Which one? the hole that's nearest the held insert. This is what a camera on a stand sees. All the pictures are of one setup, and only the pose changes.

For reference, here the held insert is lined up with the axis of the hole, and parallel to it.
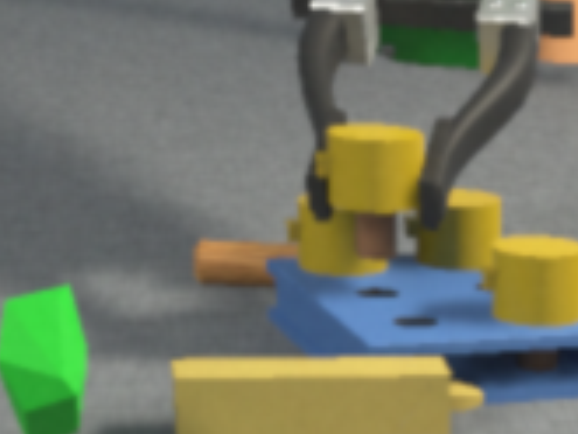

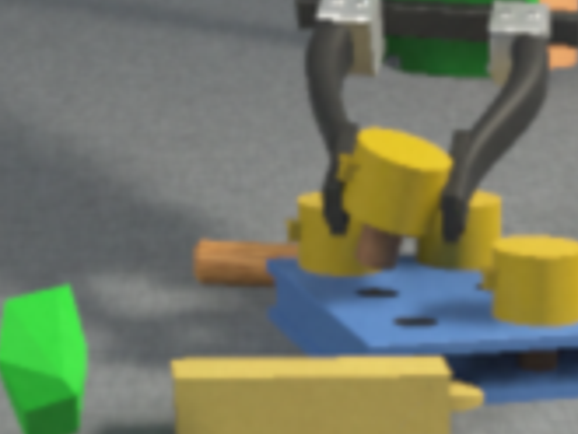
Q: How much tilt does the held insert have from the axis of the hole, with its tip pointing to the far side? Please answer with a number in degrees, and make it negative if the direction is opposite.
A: 9.3
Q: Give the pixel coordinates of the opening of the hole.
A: [377, 292]

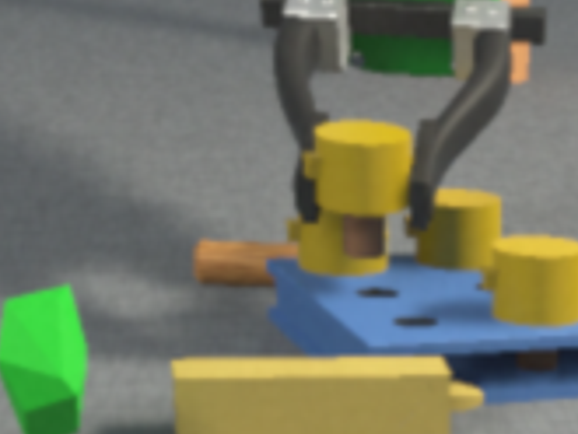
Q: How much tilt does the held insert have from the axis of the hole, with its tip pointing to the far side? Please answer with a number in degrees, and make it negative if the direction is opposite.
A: 4.3
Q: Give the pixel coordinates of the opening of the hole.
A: [377, 292]

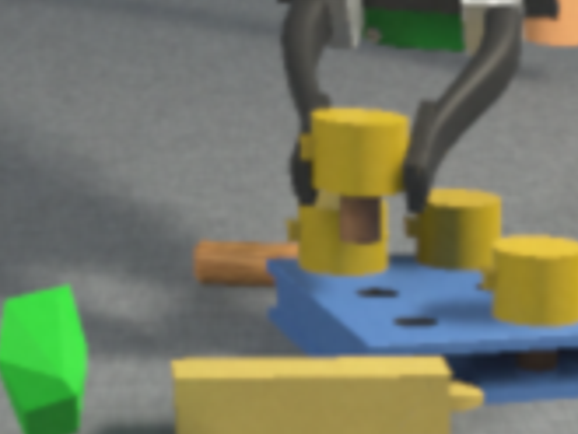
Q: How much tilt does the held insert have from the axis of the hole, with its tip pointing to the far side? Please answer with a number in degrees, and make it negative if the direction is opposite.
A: -0.4
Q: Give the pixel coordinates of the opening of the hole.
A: [377, 292]
